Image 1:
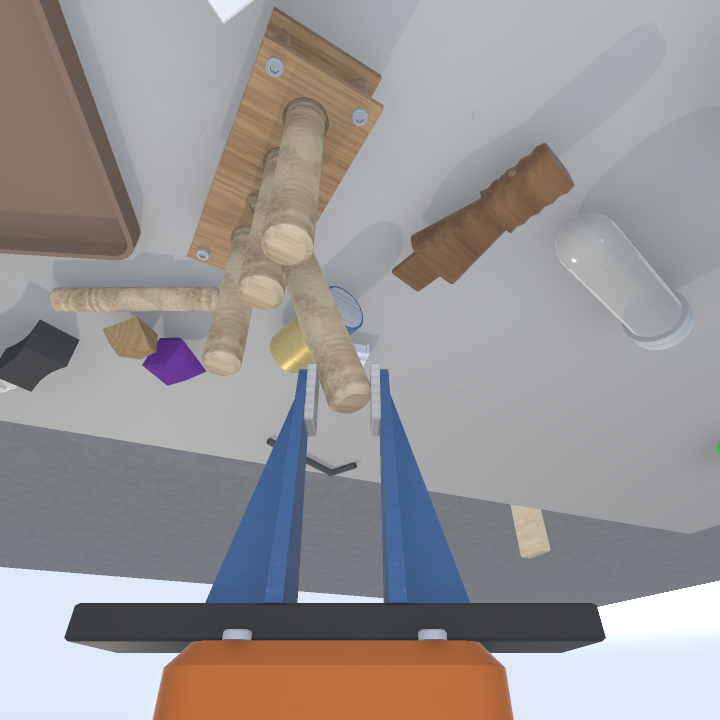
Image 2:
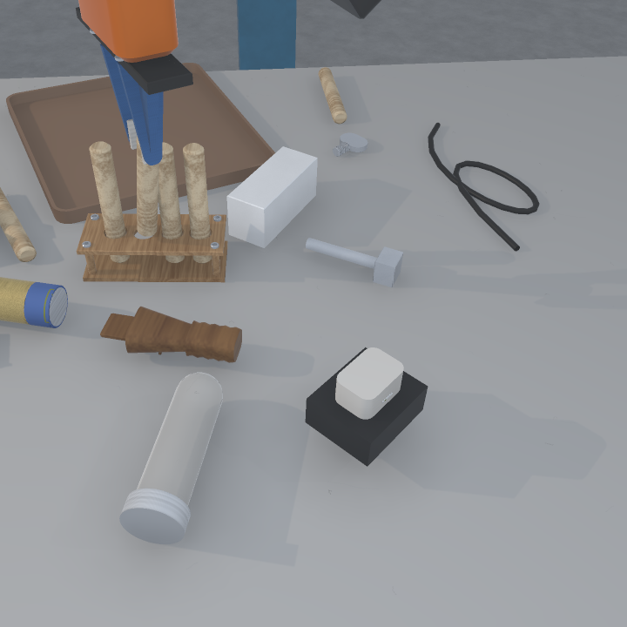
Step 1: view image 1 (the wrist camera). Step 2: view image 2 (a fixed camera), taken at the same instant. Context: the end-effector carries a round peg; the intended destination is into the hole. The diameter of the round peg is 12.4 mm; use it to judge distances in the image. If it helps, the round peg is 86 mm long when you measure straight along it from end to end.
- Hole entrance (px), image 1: [265, 206]
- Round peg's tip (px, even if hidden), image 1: [279, 214]
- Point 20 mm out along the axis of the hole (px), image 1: [258, 241]
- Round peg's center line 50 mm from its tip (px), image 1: [316, 309]
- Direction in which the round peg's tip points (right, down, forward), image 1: [-0.32, -0.76, 0.57]
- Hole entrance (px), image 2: [144, 231]
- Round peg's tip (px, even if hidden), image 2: [147, 230]
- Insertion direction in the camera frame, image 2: [-0.04, 0.72, 0.69]
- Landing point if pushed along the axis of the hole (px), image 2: [148, 236]
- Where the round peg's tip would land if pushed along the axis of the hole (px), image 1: [280, 206]

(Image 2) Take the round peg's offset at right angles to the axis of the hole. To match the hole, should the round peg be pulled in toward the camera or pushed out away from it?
Pushed out

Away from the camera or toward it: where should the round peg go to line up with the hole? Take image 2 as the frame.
Away from it

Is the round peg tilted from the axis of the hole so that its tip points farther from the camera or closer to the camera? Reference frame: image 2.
Farther

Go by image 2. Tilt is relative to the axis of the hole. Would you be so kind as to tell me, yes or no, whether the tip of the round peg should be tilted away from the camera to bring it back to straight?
No

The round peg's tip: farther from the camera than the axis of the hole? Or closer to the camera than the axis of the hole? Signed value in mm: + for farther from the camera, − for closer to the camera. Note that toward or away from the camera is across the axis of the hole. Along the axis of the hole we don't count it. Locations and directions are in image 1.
-2.0
